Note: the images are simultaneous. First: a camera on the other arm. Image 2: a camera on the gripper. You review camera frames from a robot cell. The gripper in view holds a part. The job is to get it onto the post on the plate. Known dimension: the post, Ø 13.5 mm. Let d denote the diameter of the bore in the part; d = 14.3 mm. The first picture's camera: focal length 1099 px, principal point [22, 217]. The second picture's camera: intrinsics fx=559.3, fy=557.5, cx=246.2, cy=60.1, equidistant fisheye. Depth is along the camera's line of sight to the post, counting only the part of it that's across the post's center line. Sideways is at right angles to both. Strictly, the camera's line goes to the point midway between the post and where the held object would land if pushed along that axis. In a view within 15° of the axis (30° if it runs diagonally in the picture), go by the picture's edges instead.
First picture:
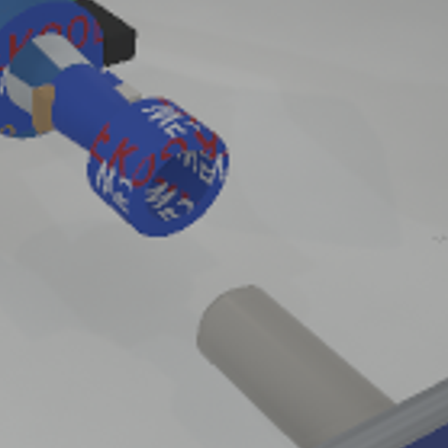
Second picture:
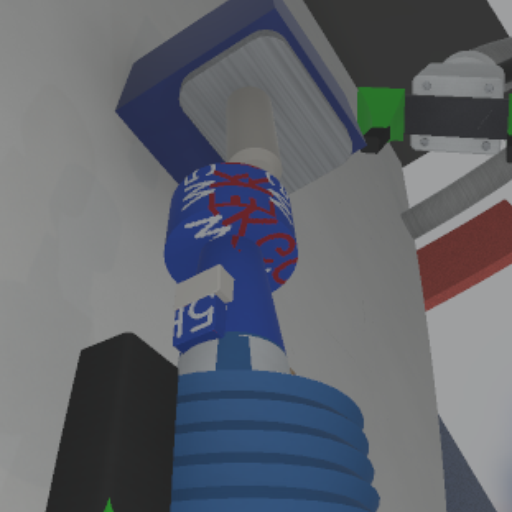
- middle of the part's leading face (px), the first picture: [179, 185]
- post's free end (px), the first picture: [223, 314]
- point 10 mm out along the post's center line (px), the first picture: [184, 278]
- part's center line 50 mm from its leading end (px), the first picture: [33, 65]
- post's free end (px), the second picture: [254, 176]
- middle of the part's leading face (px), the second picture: [230, 211]
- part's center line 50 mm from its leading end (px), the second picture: [235, 463]
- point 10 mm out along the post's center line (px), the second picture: [256, 201]
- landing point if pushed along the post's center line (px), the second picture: [229, 132]
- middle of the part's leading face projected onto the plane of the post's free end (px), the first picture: [291, 276]
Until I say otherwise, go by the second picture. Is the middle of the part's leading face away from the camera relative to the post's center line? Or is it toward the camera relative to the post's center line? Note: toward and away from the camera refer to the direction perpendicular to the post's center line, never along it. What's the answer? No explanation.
toward
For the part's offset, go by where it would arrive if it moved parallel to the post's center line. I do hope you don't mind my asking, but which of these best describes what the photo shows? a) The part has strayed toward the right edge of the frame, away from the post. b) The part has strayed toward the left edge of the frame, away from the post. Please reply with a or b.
b
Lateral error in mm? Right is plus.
-5 mm
